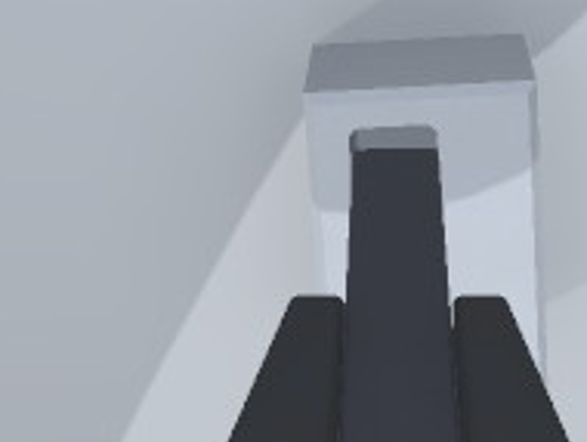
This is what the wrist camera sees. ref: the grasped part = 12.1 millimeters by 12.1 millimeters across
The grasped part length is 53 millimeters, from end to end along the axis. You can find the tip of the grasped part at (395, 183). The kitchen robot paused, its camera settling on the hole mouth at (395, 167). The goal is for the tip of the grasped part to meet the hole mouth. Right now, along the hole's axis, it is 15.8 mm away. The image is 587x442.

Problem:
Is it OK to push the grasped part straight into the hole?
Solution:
No. Tilt the grasped part's back end 8 degrees to the near side, pivoting on its tip. Twist it 3 degrees counterclockwise, as seen from its back end. Move the grasped part 6 mm to the far side. Then push it straight in.

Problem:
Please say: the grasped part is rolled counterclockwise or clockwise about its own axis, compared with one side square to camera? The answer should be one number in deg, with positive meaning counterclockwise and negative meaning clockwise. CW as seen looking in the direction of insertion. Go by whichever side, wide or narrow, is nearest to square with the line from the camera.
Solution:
-1

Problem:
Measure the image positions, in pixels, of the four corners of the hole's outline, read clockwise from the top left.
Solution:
(348, 129), (436, 124), (441, 205), (354, 209)

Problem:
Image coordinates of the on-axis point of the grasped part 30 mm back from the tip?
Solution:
(397, 352)

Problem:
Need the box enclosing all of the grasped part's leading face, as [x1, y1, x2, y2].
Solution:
[352, 147, 439, 219]

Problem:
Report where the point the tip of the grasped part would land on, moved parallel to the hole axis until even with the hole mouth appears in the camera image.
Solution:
(395, 131)

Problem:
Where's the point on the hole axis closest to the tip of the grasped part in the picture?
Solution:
(394, 223)
